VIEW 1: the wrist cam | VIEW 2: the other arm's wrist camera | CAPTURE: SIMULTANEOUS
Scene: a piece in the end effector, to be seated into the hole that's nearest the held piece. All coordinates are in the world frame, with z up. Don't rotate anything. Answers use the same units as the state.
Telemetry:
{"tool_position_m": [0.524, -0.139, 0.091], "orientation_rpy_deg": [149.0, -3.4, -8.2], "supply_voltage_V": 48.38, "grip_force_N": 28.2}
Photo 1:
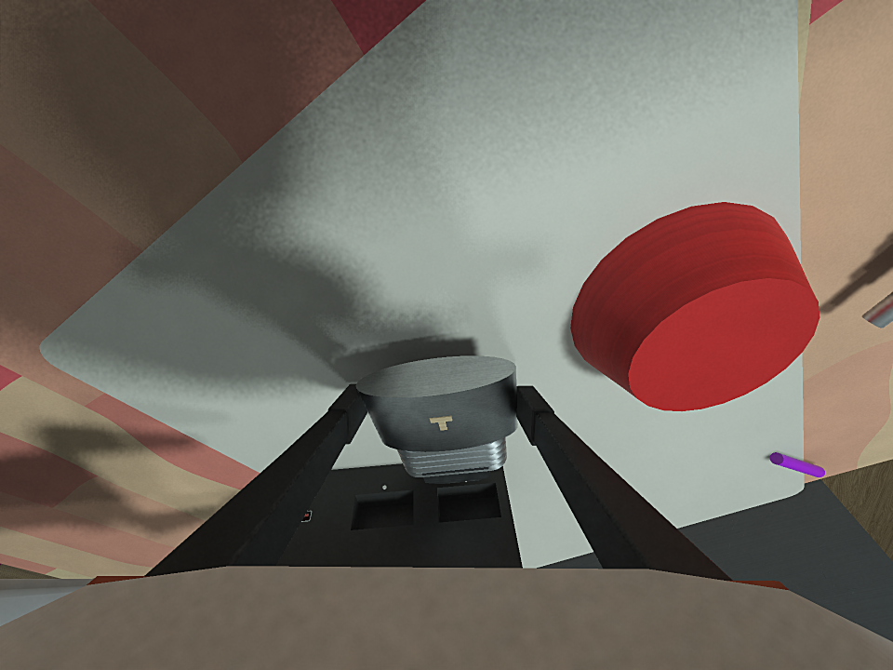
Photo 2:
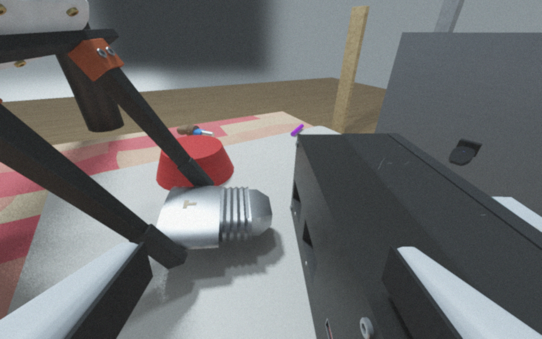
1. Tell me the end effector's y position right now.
-0.139
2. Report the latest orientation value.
[149.0, -3.4, -8.2]
